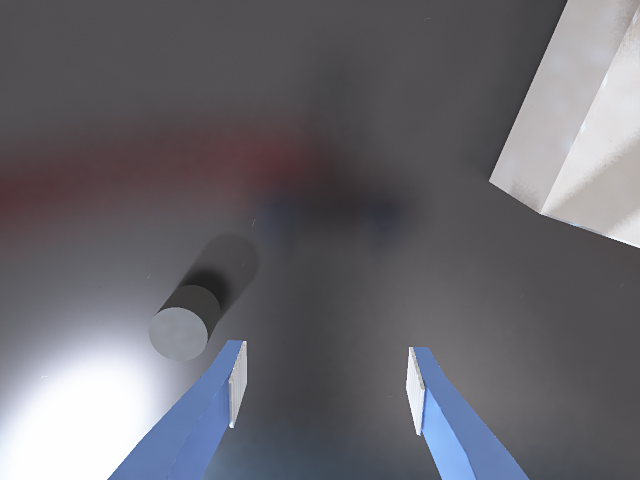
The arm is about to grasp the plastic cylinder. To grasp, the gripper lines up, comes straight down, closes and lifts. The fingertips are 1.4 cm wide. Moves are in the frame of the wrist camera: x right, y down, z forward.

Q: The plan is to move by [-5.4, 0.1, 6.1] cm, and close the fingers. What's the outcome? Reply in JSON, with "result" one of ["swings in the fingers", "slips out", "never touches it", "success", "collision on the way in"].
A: {"result": "success"}
